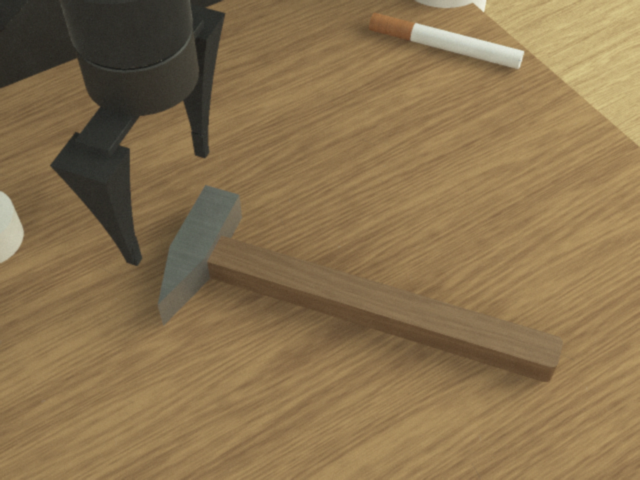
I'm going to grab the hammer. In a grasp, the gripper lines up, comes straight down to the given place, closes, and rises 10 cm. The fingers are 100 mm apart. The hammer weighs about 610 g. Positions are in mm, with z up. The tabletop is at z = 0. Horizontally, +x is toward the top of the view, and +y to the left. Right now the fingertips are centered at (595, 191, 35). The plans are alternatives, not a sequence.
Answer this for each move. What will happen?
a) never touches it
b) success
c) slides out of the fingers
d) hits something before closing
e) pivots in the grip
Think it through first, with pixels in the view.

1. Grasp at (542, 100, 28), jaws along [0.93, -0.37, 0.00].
Open fingertips: (264, 325) and (318, 217)
Their height above the table: 28 mm
Way in: clear.
Between the pads: nothing. They close 7 mm short of it.
Answer: a

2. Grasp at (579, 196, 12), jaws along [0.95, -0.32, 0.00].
Open fingertips: (135, 293) and (192, 191)
Their height above the table: 12 mm
Way in: clear.
Between the pads: nothing. They close 10 mm to the side of it.
Answer: a

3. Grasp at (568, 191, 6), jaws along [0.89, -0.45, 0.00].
Open fingertips: (132, 308) and (206, 210)
Their height above the table: 6 mm
Way in: a finger hits the hammer at (208, 194).
Answer: d

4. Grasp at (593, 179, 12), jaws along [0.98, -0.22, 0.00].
Open fingertips: (168, 279) and (208, 176)
Their height above the table: 12 mm
Way in: a finger hits the hammer at (166, 276).
Answer: d

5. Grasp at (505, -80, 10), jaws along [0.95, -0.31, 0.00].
Open fingertips: (538, 388) and (562, 271)
Their height above the table: 10 mm
Way in: clear.
The fingers overlap it by 11 mm from their tips.
Width at the pads: 24 mm
Once gripped, the pads press on it head-on.
Weight: about 610 g
Center of mass: (222, 252), 240 mm horizontally from the middle of where it's gripped
That's more twist than the pads can resist.
Answer: e

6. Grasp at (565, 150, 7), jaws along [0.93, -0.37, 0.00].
Open fingertips: (195, 313) and (253, 210)
Their height above the table: 7 mm
Way in: clear.
The fingers overlap it by 14 mm from their tips.
Width at the pads: 25 mm
Once gripped, the pads press on it head-on.
Weight: about 610 g
Center of mass: (222, 252), 4 mm horizontally from the middle of where it's gripped
The pads can hold that.
Answer: b
